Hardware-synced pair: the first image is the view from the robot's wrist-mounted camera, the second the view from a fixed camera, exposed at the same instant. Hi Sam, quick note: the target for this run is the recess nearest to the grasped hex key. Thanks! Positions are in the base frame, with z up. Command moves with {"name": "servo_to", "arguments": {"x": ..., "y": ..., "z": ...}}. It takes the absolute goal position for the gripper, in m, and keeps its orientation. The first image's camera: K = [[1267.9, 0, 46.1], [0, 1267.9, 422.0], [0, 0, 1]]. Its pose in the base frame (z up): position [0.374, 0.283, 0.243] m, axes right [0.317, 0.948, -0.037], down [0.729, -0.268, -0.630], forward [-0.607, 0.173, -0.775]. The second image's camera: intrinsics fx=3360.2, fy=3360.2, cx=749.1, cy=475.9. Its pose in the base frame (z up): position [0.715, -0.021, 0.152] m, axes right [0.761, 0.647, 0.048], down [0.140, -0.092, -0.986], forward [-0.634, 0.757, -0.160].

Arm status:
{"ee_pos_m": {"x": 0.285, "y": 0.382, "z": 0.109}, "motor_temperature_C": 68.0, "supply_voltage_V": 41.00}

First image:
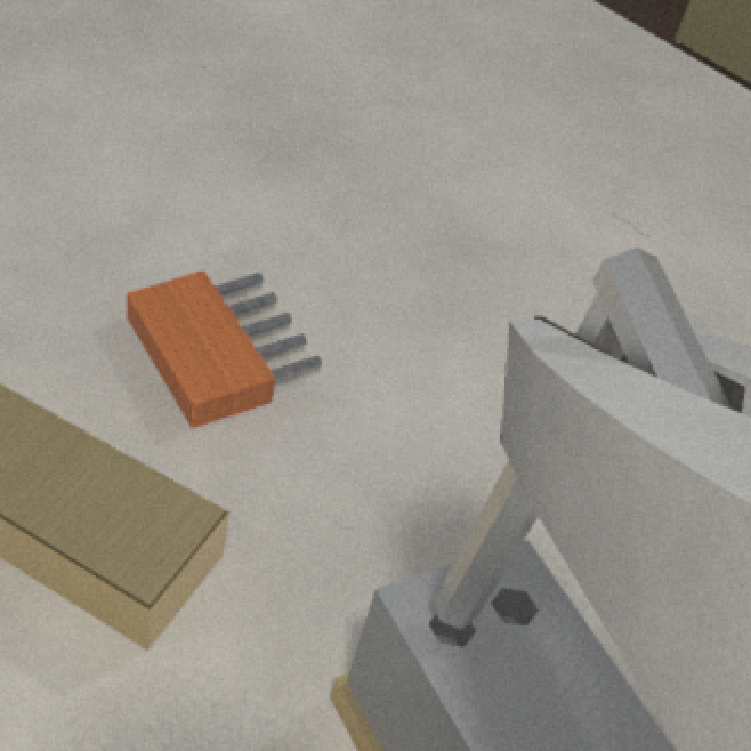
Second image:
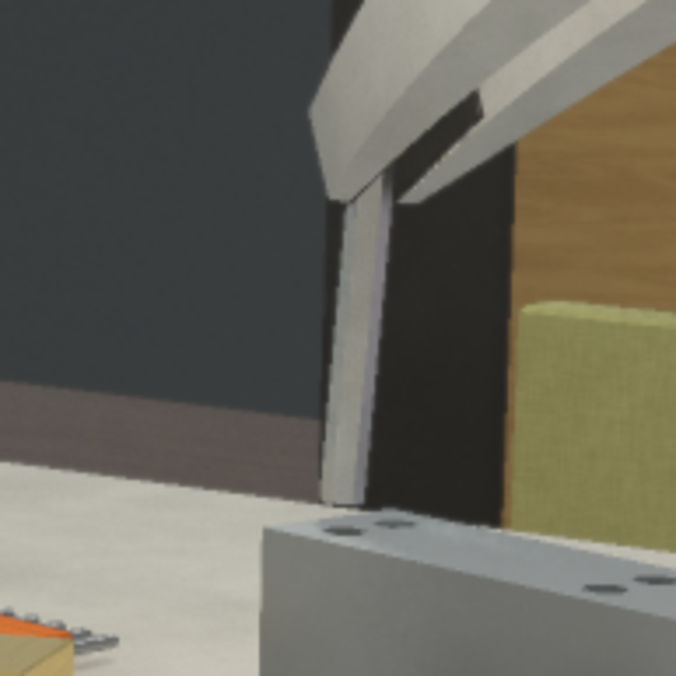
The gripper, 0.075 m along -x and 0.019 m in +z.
{"name": "servo_to", "arguments": {"x": 0.210, "y": 0.382, "z": 0.128}}
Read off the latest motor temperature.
68.0 C
